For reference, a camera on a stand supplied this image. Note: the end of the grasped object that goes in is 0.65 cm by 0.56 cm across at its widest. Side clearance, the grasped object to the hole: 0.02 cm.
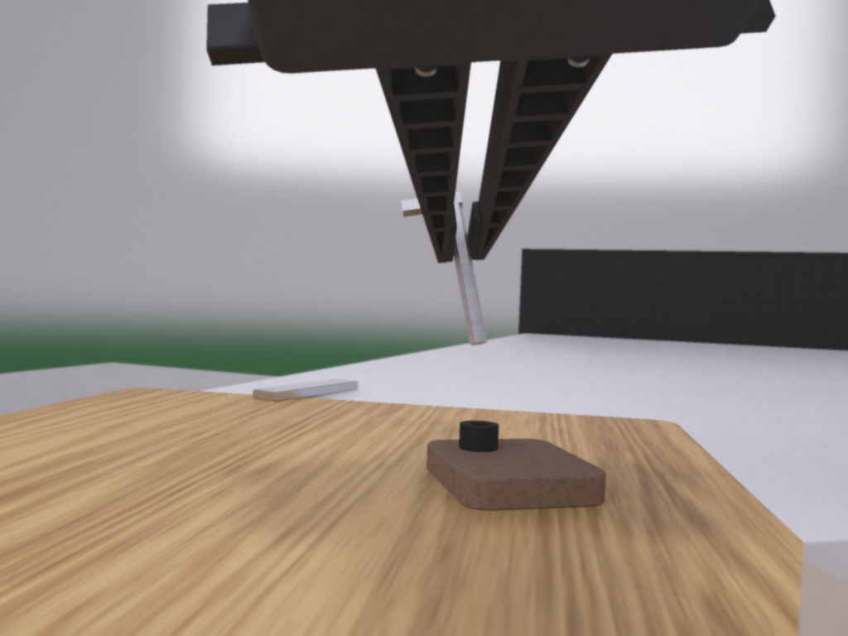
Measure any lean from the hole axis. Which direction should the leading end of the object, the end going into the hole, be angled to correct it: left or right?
left
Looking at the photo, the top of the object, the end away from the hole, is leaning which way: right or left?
left
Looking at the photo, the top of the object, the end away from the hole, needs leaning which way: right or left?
right
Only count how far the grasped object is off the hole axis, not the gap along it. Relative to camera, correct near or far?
Near
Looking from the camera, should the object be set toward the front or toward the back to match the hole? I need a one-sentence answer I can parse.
It should be set toward the front.
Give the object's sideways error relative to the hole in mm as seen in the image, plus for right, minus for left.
-1.3 mm
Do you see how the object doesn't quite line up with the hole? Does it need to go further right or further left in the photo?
It needs to go further right.
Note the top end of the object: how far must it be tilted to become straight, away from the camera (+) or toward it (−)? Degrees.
-10°
